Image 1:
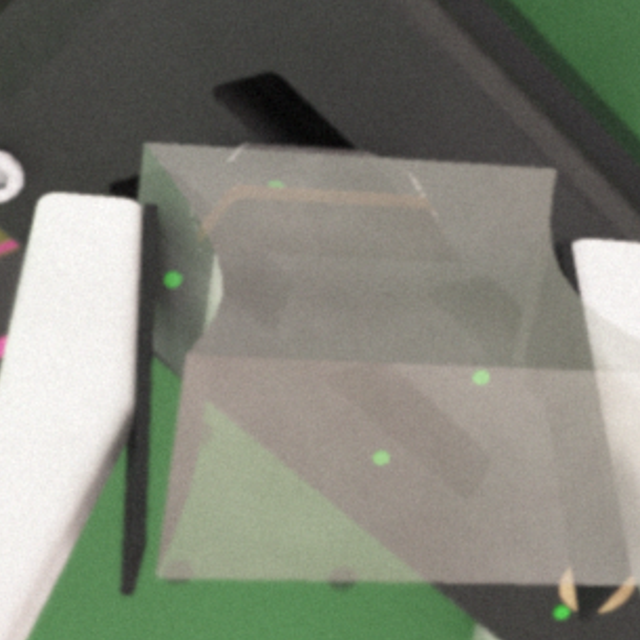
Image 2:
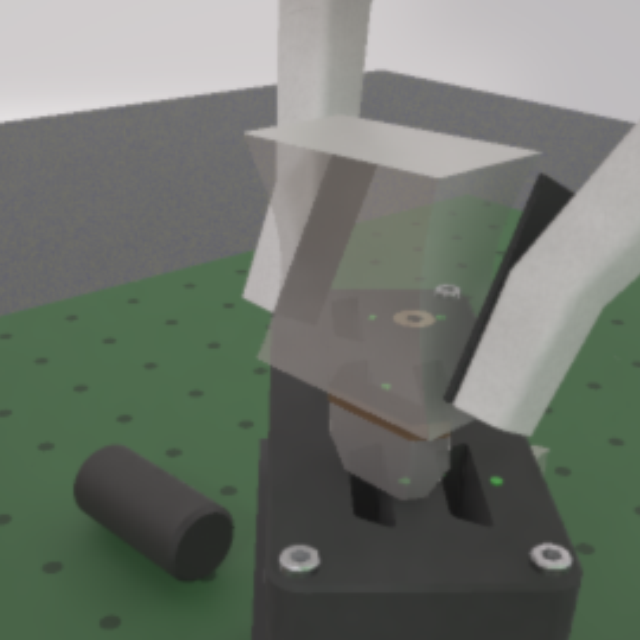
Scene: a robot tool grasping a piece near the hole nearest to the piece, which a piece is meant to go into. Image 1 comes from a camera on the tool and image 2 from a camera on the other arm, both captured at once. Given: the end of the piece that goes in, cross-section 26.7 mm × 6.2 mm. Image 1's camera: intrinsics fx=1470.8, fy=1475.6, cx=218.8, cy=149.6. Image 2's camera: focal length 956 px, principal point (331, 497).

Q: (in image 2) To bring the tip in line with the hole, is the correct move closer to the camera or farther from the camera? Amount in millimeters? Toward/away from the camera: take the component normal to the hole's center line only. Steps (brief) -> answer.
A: Image 2: tip at (380, 479), hole at (369, 482)
Image 1: tip at (304, 165), hole at (316, 151)
Let g be the gap along the axis, d the offset away from image 2's camera, and s the offset to the right in image 2
s ≈ 1.9 mm
In image 2 it looks 0.7 mm out along the axis: 0.84 g + 0.54 d = 0.7
In image 1 it looks 1.1 mm out along the axis: 0.44 g + 0.84 d + 0.31 s = 1.1
Solving: g = 0.7 mm, d = 0.3 mm
Answer: 0.3 mm closer

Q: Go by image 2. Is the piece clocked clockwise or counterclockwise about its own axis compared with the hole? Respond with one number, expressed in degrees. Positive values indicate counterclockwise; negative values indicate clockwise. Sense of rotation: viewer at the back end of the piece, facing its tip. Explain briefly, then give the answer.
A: Across its tip, its midline runs from (371, 484) to (389, 475)
Matched to the hole, that would run from (368, 480) to (393, 479)
So it's rolled about 39° counterclockwise
Answer: +39

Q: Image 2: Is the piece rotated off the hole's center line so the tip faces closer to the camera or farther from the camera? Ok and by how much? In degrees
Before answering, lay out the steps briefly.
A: Tip at (380, 479)
50 mm back along its center line: (382, 191)
If it were straight, that would be at (398, 193)
The difference has a component of 2.4 px farther from the camera
At about 1.9 px/mm, that's 2.4 / 1.9 = 1.3 mm
Its back end leans asin(1.3 / 50) = 1° that way, so its tip points closer to the camera
Answer: 1° closer

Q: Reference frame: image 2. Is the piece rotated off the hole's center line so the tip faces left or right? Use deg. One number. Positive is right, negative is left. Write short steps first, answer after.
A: Tip at (380, 479)
50 mm back along its center line: (382, 191)
If it were straight, that would be at (398, 193)
The difference has a component of 16.0 px left
At about 6.74 px/mm, that's 16.0 / 6.74 = 2.4 mm
Its back end leans asin(2.4 / 50) = 3° that way, so its tip points right
Answer: +3

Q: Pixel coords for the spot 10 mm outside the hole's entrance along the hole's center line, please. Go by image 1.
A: (328, 191)

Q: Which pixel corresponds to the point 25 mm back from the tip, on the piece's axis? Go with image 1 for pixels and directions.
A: (350, 274)

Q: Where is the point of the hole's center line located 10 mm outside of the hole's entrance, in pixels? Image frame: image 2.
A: (372, 433)

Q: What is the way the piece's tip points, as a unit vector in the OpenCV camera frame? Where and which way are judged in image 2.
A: [0.02, 0.85, 0.53]

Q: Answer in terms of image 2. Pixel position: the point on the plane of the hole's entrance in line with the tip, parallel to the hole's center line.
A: (380, 482)

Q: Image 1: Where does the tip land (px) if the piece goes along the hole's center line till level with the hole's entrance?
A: (303, 163)

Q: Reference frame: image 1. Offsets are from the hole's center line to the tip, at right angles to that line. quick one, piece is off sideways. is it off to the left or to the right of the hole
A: to the left

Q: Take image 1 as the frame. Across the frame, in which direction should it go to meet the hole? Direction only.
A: right
